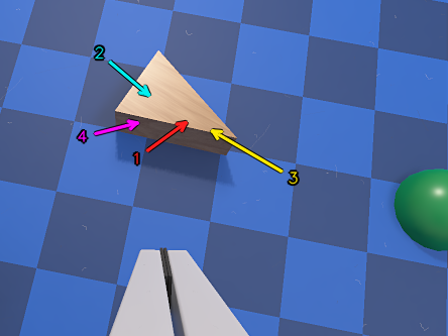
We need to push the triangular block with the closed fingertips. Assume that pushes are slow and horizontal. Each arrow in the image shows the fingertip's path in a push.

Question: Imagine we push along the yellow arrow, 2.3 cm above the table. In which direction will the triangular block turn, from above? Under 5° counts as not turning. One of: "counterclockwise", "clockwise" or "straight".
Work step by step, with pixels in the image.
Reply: The push goes from (281, 171) to (212, 131).
In the image, it goes mostly left.
The center of mass is at (167, 109). Projected to the push's height, it's at (168, 105).
The push's line passes through the center of mass.
Pushing left, through the center of mass, slides it with almost no turn.
Answer: straight
